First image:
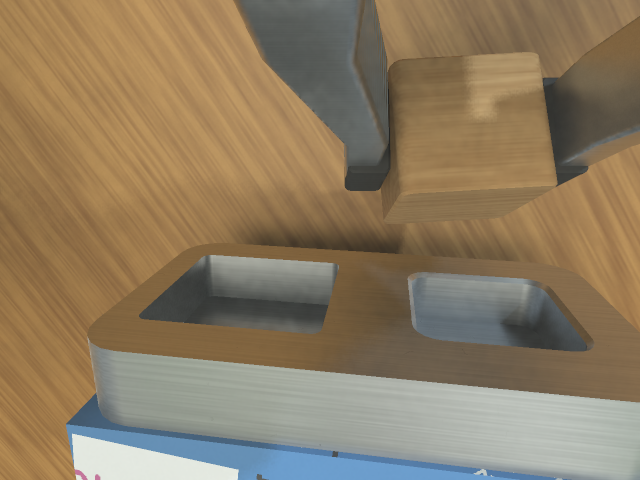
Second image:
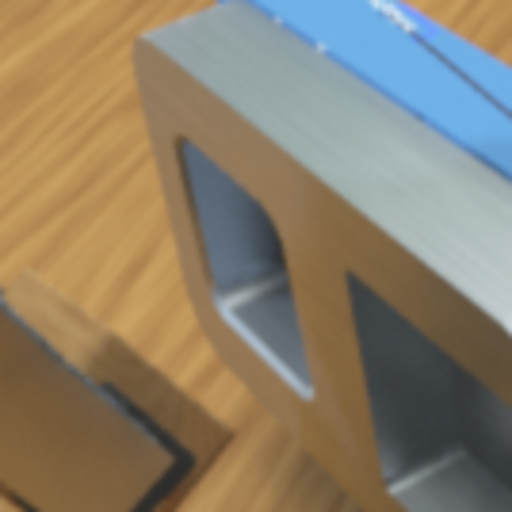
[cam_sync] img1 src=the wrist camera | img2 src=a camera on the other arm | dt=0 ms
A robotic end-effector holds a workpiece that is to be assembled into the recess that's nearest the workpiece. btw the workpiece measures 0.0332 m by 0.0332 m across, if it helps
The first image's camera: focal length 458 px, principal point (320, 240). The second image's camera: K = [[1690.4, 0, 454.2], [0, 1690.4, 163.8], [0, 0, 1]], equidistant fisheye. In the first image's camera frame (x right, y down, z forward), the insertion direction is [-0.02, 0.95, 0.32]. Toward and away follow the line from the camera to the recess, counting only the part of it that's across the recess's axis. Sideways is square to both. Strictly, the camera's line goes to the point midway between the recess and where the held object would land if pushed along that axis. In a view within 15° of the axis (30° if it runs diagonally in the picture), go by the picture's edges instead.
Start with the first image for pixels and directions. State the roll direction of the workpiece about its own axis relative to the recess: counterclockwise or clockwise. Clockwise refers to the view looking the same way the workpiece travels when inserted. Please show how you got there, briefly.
Across its leading end, its midline runs from (393, 211) to (525, 203)
Matched to the recess, that would run from (392, 213) to (529, 201)
So it's rolled about 8° counterclockwise
Answer: counterclockwise

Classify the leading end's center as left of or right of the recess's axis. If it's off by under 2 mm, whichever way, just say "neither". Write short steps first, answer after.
Leading end at (459, 207), recess at (488, 305)
Gap along the axis ≈ 25.8 mm
Pushed straight in, it lands at (448, 304)
Its miss has a component of 39.5 px left
Scale that way ≈ 4.08 px/mm
Offset = 39.5 / 4.08 = 9.7 mm
Answer: left

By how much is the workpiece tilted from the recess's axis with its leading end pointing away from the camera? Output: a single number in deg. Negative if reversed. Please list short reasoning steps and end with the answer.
If it were straight, the workpiece would be seen about 77° from end-on
It's seen about 102° from end-on
Its tail end leans 102 - 77 = 25° farther from the camera, so its leading end points closer to the camera
Answer: -25

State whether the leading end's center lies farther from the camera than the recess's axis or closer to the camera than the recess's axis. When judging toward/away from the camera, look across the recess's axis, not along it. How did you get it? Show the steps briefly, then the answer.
The first image: leading end at (459, 207), recess at (488, 305)
The second image: leading end at (129, 348), recess at (241, 265)
Let g be the gap along the axis, d the offset away from the first image's camera, and s the offset to the right in the first image
s ≈ -9.7 mm
In the first image it looks 21.8 mm out along the axis: 0.91 g + 0.41 d + 0.02 s = 21.8
In the second image it looks 4.7 mm across the axis (down is positive): 0.67 d - 0.74 s = 4.7
Solving: g = 25.8 mm, d = -3.7 mm
Answer: closer

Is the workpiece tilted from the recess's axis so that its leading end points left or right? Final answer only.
right

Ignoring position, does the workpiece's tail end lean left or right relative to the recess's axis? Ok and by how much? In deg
13° left
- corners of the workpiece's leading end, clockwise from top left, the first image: (405, 194), (559, 185), (500, 218), (384, 224)
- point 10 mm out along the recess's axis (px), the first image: (493, 269)
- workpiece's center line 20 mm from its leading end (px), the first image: (451, 129)
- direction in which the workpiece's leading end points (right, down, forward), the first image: [0.06, 0.98, -0.17]
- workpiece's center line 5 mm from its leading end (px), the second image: (110, 372)
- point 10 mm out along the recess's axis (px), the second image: (190, 289)
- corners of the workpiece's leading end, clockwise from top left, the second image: (25, 264), (106, 324), (239, 434), (150, 369)
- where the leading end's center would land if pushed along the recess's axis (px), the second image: (268, 284)
